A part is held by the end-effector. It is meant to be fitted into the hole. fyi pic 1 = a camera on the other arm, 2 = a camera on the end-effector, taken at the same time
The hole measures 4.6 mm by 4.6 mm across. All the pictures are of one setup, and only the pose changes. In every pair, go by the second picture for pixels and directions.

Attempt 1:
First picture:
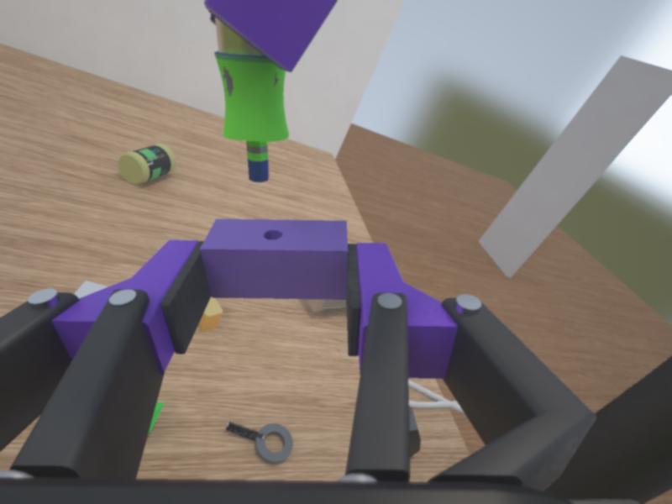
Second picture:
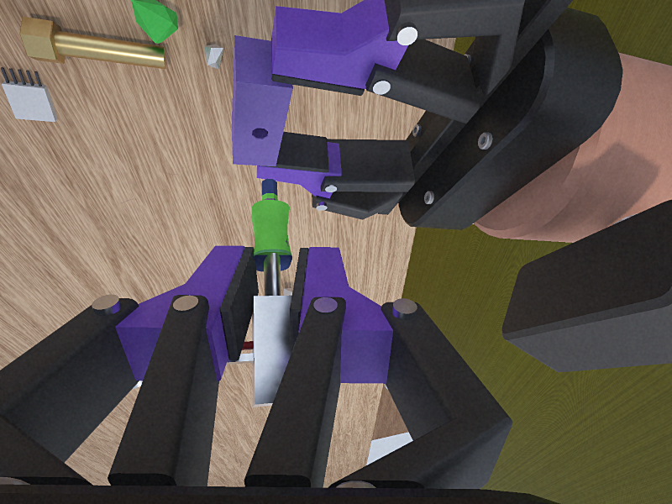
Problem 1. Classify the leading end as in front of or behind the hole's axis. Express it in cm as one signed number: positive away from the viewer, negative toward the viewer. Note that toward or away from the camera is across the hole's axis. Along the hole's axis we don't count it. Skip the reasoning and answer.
0.2
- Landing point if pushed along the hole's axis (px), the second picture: (266, 137)
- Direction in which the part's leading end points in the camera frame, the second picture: [-0.10, -0.91, 0.40]

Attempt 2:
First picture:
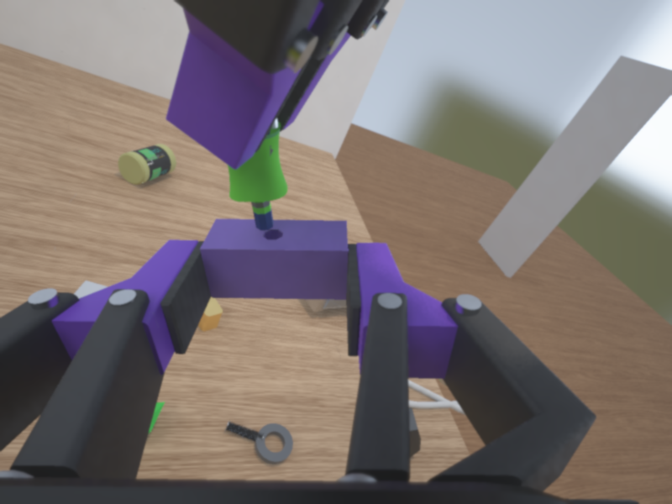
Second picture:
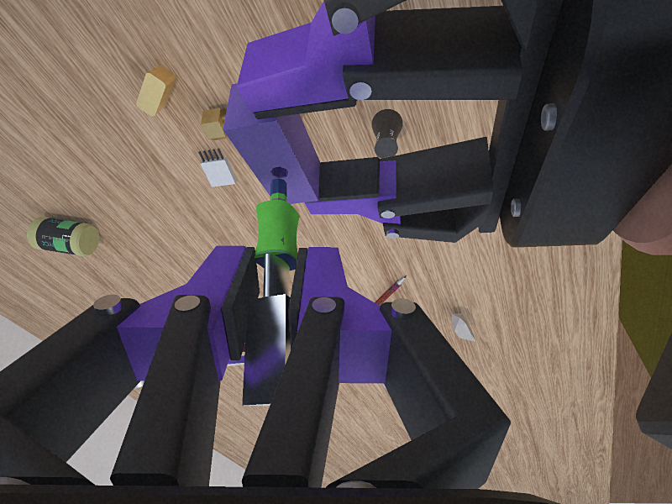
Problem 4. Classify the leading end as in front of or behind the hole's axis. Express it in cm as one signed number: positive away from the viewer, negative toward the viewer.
0.2
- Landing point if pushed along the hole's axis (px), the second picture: (279, 177)
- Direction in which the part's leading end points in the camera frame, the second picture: [-0.05, -0.91, 0.40]

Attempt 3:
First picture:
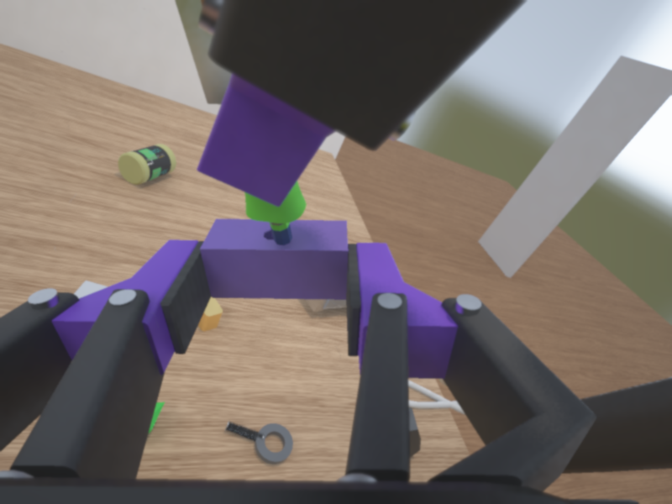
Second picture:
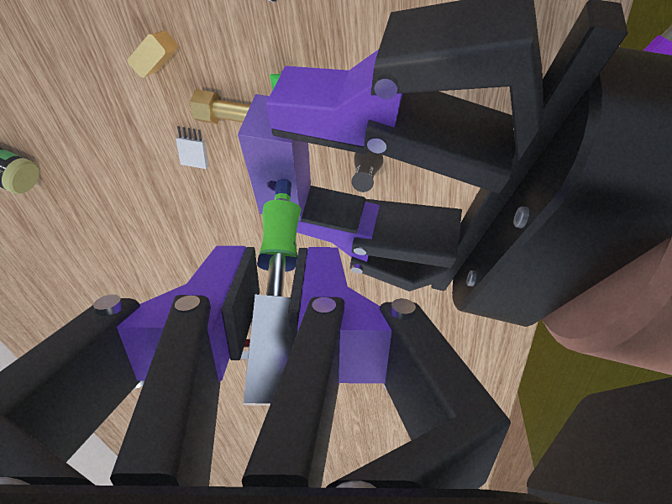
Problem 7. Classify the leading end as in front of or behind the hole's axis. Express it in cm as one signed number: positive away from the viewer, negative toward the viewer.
-0.4
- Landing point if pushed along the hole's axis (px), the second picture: (284, 181)
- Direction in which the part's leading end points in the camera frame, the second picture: [0.01, -0.91, 0.41]

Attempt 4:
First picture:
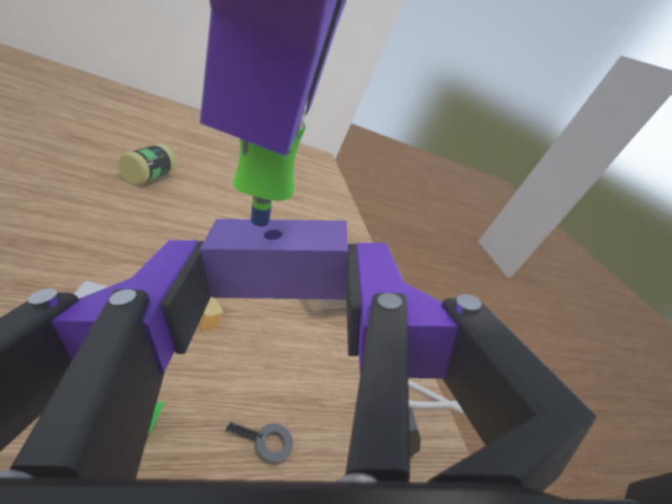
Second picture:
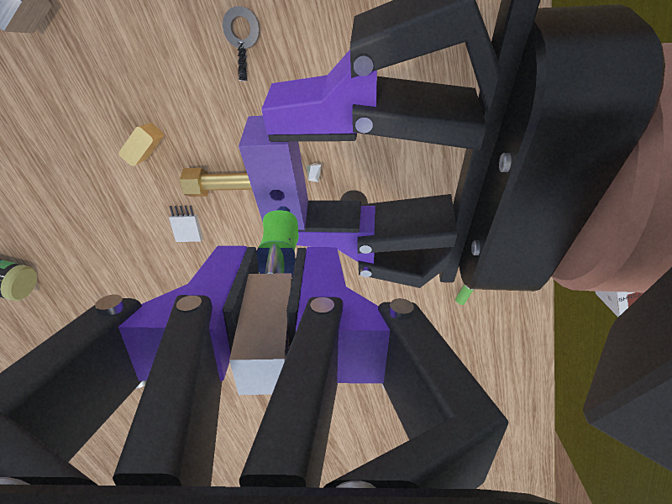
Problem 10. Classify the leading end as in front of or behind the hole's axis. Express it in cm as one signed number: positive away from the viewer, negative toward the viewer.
0.2
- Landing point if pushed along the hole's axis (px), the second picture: (285, 200)
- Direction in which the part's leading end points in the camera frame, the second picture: [-0.04, -0.62, 0.78]
